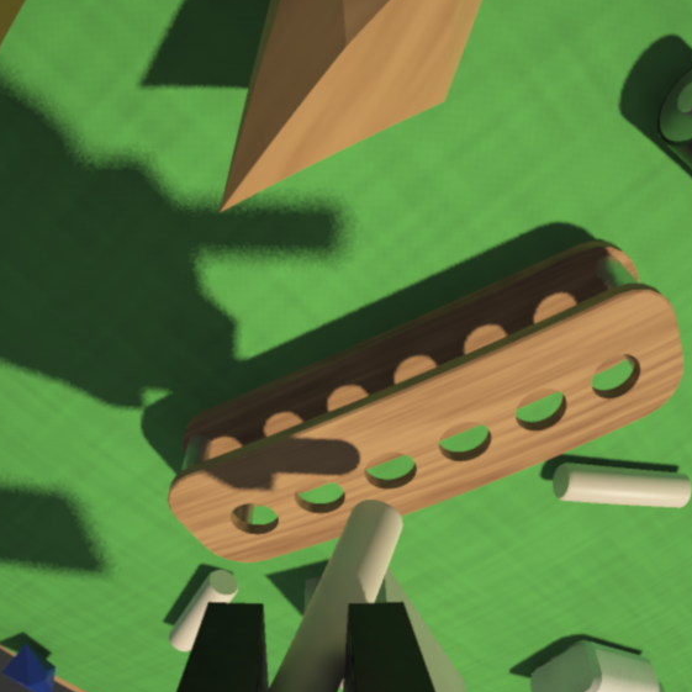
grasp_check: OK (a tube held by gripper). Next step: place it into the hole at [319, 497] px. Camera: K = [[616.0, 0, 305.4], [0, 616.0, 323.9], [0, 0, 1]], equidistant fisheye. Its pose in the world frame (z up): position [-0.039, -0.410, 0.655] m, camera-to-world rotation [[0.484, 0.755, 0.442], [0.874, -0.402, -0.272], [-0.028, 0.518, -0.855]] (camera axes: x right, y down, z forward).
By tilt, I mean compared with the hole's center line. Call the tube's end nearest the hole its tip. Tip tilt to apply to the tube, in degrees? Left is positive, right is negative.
+21°
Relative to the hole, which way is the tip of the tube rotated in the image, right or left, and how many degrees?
Right, 21 degrees
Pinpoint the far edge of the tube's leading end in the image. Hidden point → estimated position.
[378, 528]
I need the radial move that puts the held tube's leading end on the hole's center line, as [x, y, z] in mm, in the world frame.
[2.8, -12.6, 0.0]
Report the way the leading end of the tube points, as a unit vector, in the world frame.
[0.08, 0.36, -0.93]
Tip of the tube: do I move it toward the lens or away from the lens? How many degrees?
Away from the lens, 5°
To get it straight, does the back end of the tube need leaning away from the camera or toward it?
Toward the camera
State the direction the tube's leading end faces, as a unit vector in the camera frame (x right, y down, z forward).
[0.38, -0.57, 0.73]
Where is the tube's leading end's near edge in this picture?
[378, 500]
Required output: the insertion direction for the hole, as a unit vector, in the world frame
[0.00, 0.00, -1.00]
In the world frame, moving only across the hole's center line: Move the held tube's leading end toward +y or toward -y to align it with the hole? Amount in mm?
-y, 12.6 mm
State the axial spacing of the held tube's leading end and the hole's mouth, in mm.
11.9 mm
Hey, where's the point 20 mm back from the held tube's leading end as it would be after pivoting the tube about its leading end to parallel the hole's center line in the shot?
[385, 617]
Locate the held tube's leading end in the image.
[378, 514]
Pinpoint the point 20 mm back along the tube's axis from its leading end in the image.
[335, 617]
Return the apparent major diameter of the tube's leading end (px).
48 px
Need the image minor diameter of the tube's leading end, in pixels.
27 px
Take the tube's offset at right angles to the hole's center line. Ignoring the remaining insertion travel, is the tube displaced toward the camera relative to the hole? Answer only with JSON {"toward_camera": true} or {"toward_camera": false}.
{"toward_camera": true}
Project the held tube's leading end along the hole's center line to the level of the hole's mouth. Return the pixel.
[374, 465]
